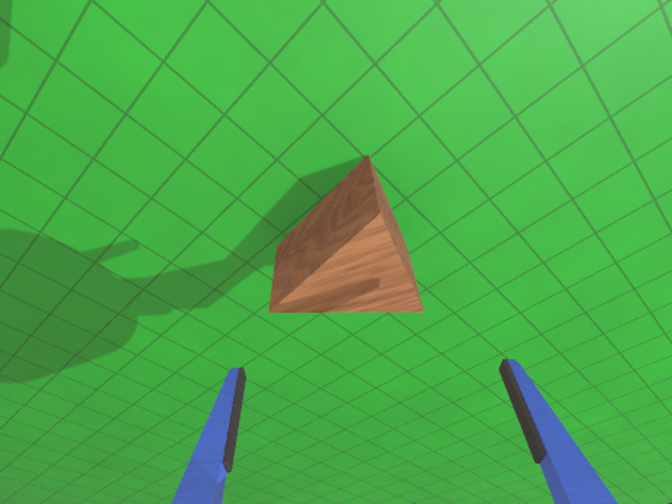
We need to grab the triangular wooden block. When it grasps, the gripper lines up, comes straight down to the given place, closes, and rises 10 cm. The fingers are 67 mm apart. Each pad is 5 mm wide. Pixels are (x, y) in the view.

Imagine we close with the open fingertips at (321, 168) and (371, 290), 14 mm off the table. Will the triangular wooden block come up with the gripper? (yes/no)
yes
